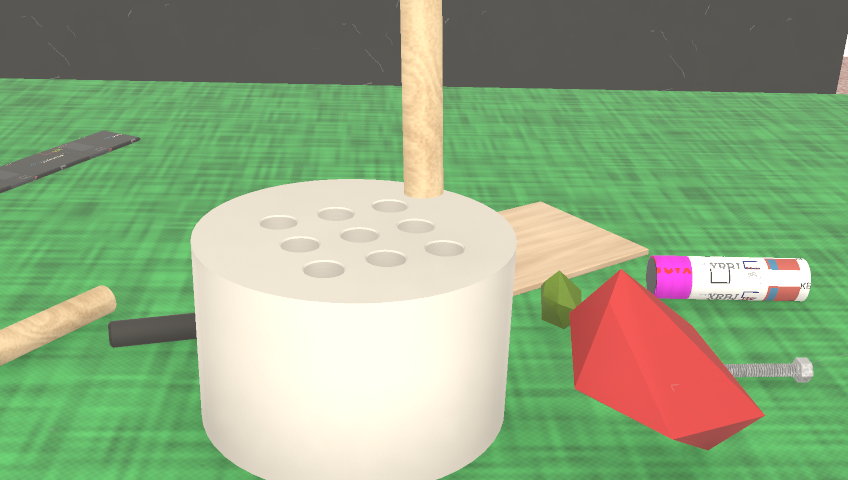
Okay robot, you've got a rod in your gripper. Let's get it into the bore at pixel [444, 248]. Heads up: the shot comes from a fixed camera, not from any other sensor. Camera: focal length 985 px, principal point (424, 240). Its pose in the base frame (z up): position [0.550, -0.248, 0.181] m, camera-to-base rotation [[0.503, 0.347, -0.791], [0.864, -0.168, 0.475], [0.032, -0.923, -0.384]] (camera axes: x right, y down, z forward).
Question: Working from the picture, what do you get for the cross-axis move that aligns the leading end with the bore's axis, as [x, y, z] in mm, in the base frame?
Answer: [-0.8, 8.7, 0.0]
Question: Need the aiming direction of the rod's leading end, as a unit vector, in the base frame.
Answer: [0.07, 0.01, -1.00]
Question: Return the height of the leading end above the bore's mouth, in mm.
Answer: 19.7 mm
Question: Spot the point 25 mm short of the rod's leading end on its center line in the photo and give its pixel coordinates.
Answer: (422, 108)
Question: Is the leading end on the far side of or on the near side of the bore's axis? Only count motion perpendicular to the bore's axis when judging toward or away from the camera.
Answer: near side
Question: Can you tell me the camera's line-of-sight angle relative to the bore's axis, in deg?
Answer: 67°
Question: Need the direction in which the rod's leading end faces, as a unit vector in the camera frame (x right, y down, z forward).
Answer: [0.01, 0.94, 0.34]
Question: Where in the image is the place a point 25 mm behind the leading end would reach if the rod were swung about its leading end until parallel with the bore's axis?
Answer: (426, 110)
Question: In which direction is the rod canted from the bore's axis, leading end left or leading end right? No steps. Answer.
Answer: right
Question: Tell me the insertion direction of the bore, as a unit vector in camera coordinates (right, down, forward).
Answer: [-0.03, 0.92, 0.38]
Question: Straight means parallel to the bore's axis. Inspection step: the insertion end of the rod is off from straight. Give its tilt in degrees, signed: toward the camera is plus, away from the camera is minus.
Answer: 3°
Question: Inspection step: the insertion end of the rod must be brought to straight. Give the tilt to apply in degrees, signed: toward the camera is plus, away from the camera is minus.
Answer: -3°
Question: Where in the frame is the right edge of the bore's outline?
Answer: (464, 248)
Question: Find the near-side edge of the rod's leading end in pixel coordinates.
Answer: (423, 198)
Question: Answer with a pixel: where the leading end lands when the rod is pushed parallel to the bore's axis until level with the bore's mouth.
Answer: (421, 254)
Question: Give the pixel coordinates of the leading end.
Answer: (423, 192)
